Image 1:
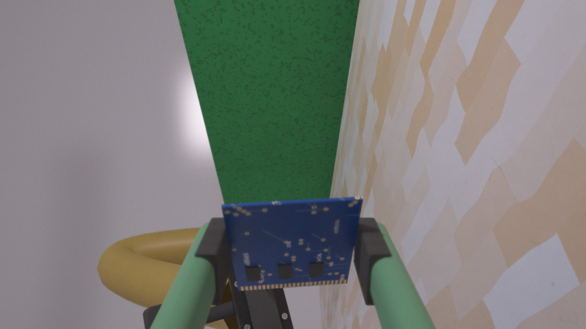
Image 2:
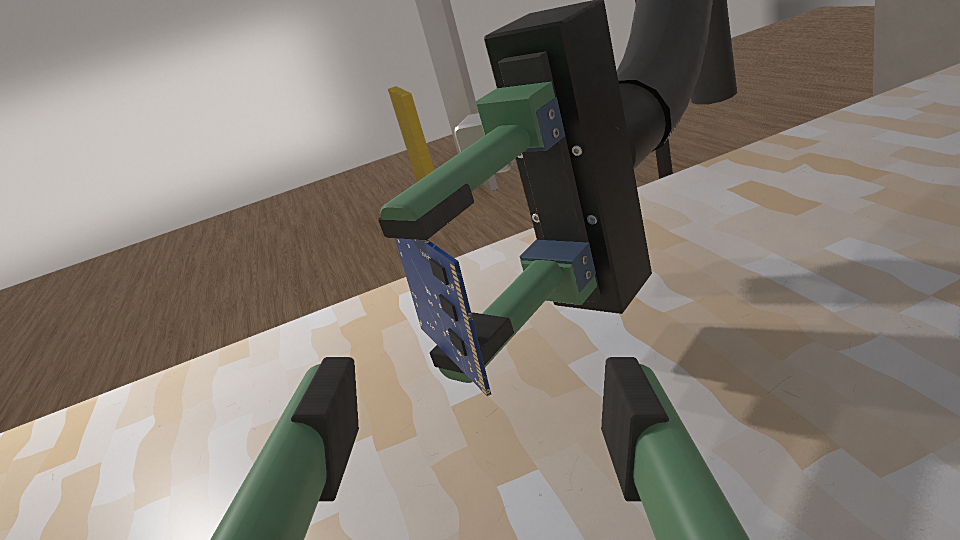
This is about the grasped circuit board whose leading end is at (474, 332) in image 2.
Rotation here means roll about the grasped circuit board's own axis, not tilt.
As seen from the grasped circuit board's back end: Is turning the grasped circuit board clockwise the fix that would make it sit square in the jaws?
Yes
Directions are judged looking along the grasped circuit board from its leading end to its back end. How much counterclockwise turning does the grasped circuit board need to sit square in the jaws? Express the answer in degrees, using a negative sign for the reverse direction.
4.3
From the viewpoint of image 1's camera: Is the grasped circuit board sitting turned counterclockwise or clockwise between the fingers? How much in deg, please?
4.3° counterclockwise
